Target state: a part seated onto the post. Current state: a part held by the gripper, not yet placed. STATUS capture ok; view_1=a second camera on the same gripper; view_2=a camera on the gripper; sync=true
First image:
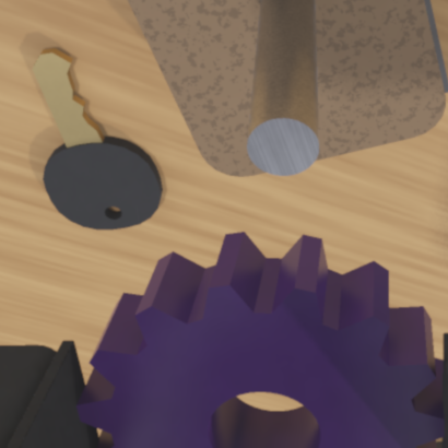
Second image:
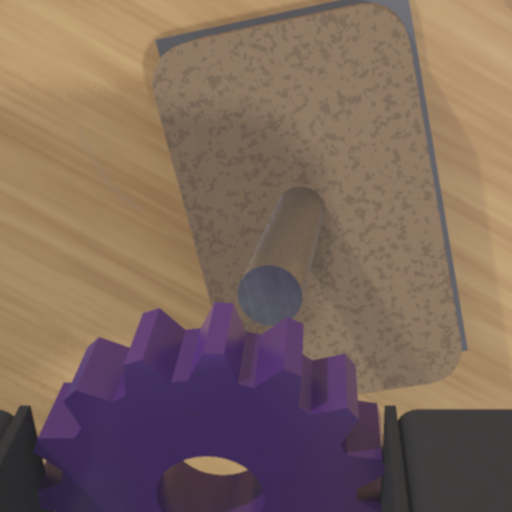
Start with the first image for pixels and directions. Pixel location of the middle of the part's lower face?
(274, 373)

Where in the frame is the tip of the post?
(283, 147)

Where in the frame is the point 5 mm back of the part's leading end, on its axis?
(268, 410)

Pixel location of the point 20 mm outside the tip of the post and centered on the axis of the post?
(279, 251)

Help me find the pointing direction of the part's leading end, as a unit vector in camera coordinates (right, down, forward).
[0.00, -0.46, 0.89]

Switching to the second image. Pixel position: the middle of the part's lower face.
(220, 438)

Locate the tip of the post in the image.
(269, 295)

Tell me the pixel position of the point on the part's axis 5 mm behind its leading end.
(214, 474)

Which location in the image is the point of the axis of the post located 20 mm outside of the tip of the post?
(247, 359)

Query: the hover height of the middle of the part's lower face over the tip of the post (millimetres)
37.2 mm

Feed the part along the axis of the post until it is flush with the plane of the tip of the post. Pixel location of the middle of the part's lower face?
(270, 296)

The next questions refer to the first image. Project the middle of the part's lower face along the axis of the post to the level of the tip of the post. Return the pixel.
(282, 147)

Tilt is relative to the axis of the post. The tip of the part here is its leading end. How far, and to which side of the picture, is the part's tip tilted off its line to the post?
5° to the right

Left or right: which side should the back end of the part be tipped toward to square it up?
Right

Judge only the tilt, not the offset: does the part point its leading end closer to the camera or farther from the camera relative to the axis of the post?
farther

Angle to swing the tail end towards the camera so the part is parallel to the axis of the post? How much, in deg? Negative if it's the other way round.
-9
